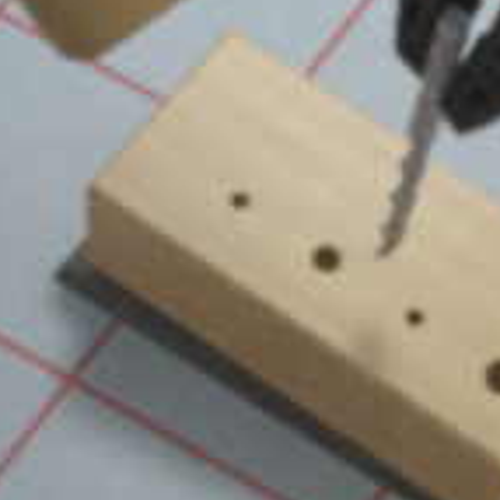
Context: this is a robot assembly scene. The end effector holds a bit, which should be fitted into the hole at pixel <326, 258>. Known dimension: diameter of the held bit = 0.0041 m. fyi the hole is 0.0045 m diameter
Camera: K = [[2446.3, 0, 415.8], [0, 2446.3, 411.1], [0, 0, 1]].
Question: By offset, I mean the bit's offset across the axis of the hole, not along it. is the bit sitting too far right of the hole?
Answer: yes

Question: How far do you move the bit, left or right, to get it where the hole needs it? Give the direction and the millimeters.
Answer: 8.8 mm left

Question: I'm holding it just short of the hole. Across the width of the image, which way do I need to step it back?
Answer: To the left.

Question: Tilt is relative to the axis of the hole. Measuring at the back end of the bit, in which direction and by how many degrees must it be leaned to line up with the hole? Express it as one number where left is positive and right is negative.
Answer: +2°

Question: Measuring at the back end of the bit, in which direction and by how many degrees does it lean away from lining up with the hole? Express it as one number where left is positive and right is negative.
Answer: -2°

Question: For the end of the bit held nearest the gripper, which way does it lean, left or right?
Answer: right

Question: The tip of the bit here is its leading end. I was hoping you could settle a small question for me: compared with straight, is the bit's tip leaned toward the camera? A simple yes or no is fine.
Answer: No

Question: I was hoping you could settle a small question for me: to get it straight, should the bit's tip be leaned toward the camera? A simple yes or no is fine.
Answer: Yes

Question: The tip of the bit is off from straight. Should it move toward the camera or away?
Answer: toward

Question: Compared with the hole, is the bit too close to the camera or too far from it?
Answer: Too close

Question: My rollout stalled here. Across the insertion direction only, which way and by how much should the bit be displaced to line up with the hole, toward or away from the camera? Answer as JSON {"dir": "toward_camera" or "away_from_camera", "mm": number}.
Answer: {"dir": "away_from_camera", "mm": 3.0}
